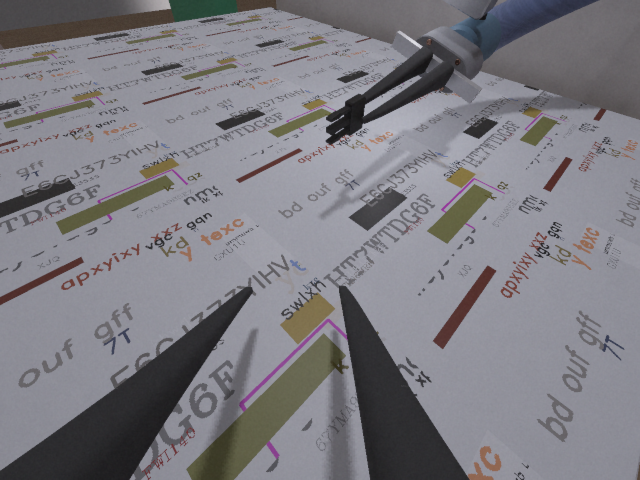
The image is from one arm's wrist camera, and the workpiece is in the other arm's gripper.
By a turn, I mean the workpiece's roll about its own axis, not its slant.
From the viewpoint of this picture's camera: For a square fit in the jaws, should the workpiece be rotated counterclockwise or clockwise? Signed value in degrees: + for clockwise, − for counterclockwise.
15
